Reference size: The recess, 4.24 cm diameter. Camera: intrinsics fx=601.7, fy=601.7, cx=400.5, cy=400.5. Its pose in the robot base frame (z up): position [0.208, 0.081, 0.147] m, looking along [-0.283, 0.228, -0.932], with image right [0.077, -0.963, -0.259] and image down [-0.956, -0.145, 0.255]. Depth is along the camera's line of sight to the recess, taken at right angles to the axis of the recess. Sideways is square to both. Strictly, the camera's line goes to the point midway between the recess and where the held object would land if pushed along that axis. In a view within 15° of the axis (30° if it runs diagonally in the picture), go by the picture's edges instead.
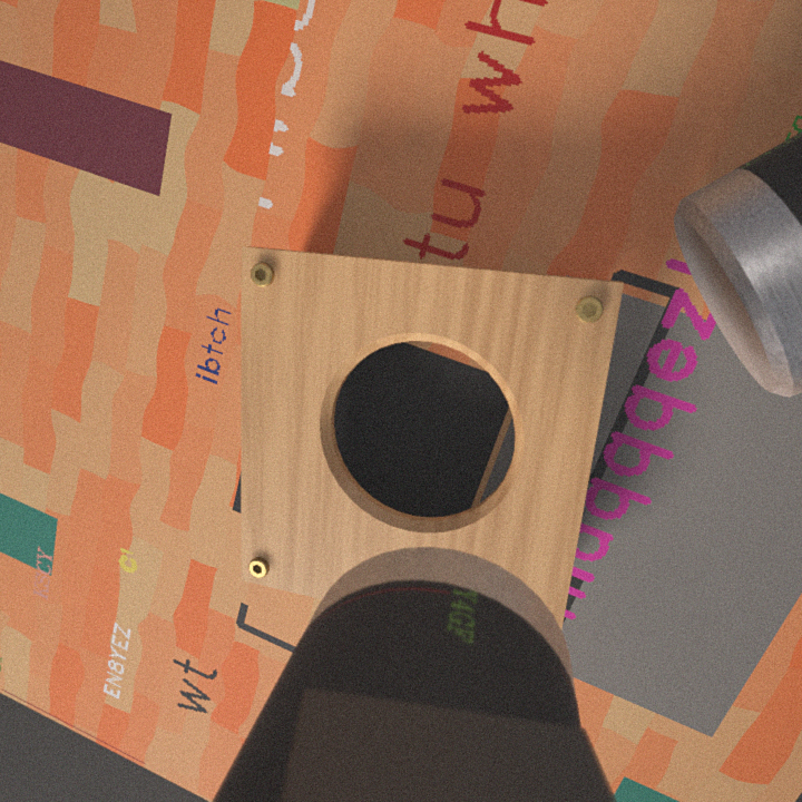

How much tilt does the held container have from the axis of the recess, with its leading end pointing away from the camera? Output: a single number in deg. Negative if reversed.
3

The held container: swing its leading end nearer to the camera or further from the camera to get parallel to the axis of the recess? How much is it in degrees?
nearer, 3°

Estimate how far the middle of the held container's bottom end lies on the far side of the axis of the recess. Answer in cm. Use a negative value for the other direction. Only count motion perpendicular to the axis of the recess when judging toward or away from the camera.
1.5

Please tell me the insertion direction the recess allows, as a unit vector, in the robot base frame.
[0.00, 0.00, -1.00]

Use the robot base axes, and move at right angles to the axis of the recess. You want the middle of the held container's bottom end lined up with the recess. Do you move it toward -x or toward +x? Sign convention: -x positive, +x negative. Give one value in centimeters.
-2.1

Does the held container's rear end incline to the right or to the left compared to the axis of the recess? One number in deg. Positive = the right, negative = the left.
4

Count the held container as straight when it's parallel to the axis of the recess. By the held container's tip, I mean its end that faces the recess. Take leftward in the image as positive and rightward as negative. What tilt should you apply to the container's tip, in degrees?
-4°

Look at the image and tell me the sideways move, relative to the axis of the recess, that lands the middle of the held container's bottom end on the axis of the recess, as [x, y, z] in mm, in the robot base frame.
[21.2, 15.3, 0.0]

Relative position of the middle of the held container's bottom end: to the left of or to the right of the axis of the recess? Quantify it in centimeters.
right, 2.1 cm

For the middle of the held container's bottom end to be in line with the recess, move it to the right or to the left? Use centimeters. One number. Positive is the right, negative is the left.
-2.1
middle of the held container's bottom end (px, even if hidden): [436, 659]
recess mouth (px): [417, 437]
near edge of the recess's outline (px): [455, 351]
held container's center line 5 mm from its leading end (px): [432, 680]
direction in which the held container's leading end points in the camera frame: [0.17, -0.23, 0.96]
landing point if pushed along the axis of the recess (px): [475, 536]
